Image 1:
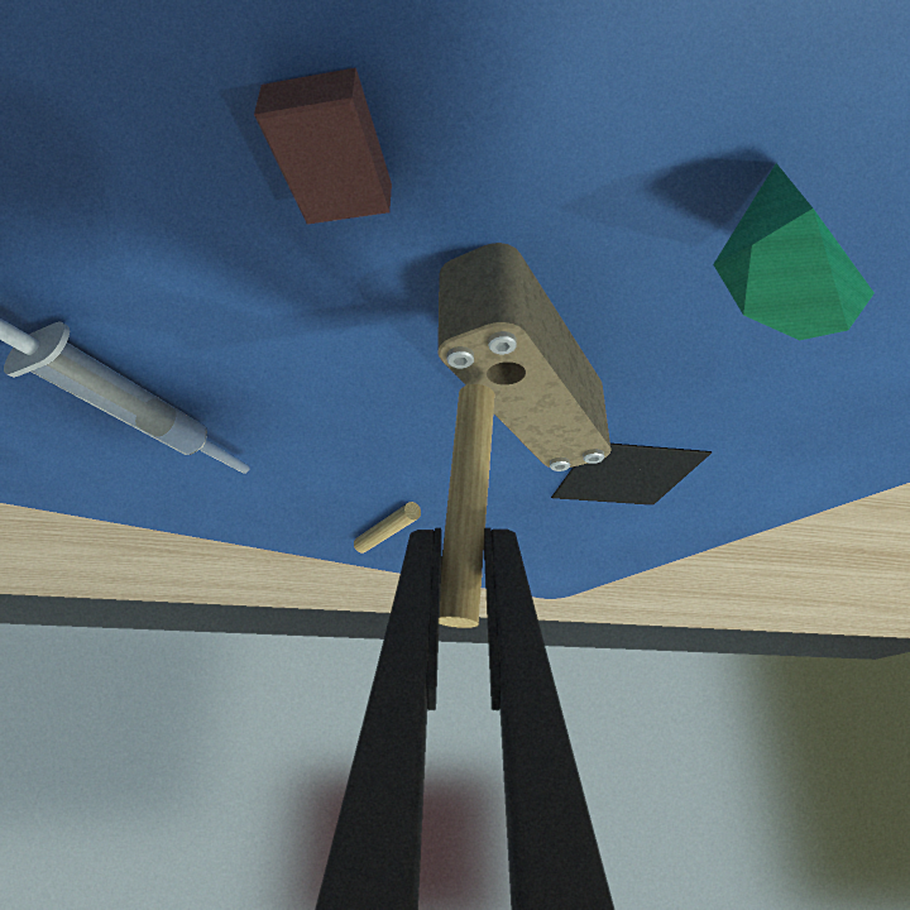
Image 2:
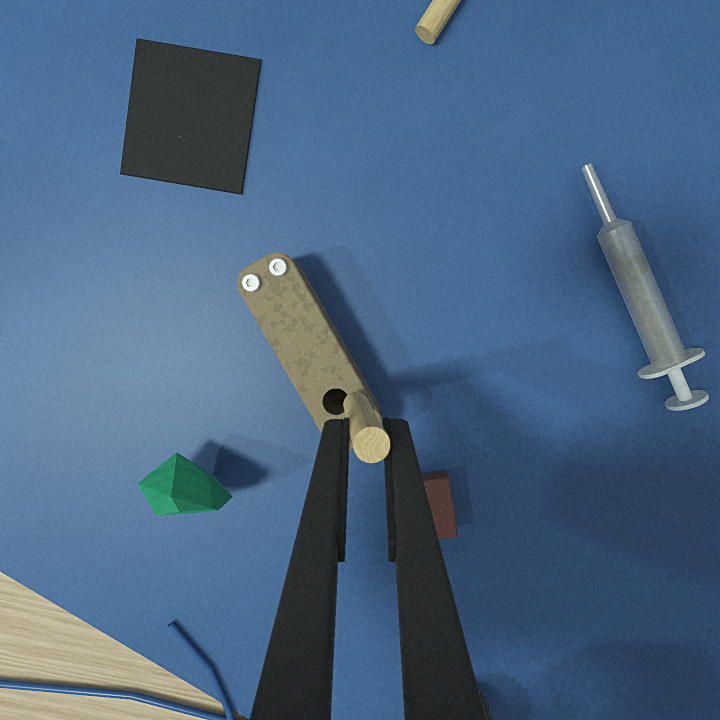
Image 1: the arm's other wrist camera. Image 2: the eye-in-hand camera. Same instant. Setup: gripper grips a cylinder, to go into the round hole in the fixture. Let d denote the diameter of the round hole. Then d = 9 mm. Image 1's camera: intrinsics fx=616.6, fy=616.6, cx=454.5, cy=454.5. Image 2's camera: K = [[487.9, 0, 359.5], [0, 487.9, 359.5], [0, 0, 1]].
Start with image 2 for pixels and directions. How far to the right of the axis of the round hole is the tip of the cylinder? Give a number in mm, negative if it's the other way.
6.8

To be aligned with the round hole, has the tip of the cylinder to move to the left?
Yes
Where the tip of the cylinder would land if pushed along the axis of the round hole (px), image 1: [476, 374]
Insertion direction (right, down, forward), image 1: [0.00, -0.88, 0.47]
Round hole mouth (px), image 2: [335, 401]
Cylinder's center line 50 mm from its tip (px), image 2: [371, 443]
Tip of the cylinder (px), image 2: [356, 404]

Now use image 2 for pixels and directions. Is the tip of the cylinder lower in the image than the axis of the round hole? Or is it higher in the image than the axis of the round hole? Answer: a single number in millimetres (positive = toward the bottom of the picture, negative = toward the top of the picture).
-0.1
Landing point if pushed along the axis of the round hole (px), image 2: [356, 401]
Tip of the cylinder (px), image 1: [476, 394]
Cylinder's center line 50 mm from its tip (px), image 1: [457, 616]
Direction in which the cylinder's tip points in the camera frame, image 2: [-0.08, -0.08, 0.99]
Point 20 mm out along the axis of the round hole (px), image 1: [509, 450]
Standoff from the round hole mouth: 5.6 mm

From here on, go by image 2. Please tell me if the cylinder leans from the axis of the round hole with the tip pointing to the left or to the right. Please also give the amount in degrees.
Left, 5°

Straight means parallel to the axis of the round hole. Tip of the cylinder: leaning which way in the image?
Left
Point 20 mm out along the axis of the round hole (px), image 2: [331, 413]
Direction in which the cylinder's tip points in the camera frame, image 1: [0.09, -0.88, 0.46]
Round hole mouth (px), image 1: [506, 373]
